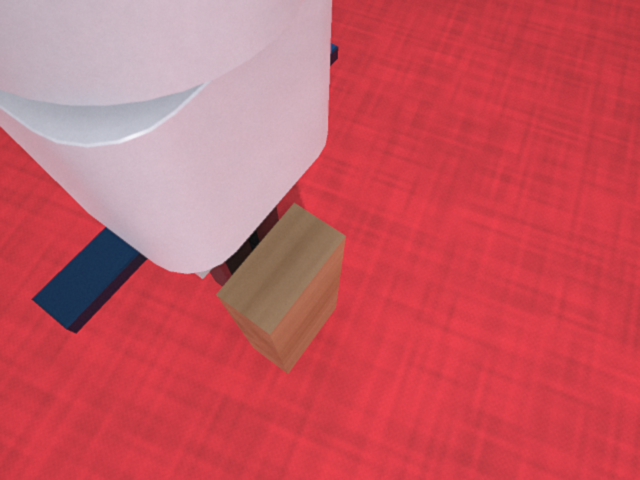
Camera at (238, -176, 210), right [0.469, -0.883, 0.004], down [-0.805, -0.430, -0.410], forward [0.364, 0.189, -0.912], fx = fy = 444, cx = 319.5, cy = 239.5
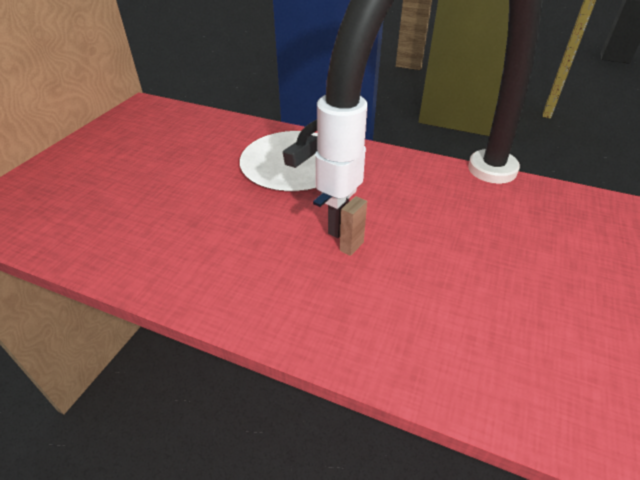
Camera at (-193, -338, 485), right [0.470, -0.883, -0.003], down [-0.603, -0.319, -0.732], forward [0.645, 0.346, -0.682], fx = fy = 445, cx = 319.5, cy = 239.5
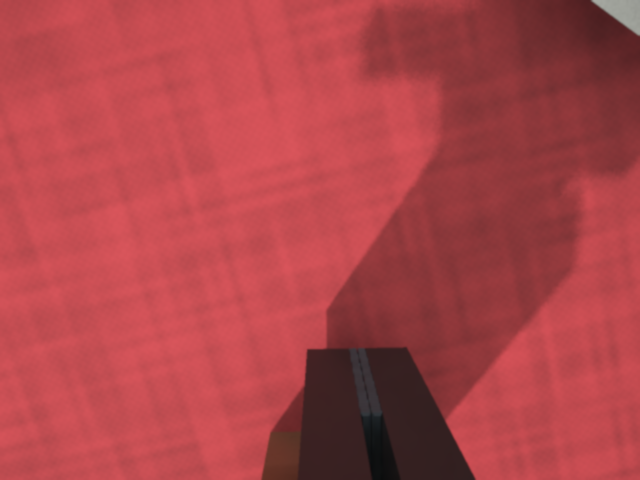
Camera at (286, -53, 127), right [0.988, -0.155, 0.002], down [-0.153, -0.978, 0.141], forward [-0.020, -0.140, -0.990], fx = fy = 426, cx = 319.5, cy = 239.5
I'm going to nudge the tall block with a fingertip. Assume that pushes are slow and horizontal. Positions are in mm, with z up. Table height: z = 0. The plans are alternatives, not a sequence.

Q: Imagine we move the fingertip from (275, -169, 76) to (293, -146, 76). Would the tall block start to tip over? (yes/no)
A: yes

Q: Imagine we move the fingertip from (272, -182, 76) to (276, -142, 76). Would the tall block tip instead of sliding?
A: Yes.
